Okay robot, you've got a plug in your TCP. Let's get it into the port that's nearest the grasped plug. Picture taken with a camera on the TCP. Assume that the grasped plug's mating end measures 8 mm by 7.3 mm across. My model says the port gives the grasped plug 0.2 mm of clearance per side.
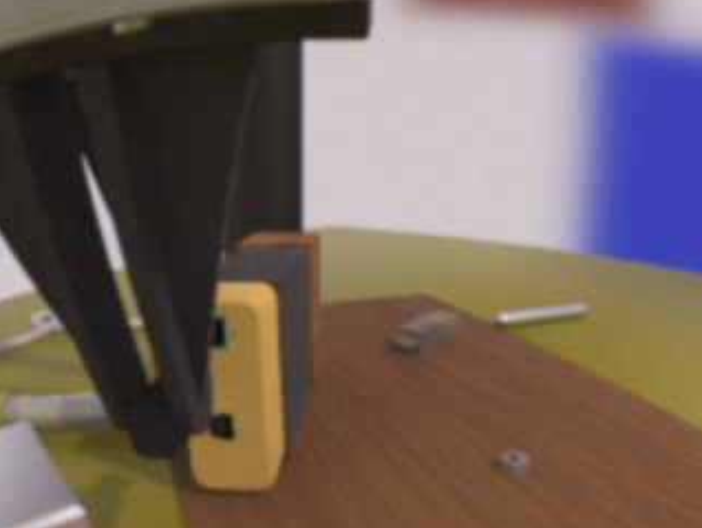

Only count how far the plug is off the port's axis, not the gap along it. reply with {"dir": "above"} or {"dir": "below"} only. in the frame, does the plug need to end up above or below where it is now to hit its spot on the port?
{"dir": "above"}
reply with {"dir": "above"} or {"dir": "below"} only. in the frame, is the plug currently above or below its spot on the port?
{"dir": "below"}
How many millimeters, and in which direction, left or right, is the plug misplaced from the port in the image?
1.6 mm, left
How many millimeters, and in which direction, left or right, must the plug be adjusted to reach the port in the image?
1.6 mm, right
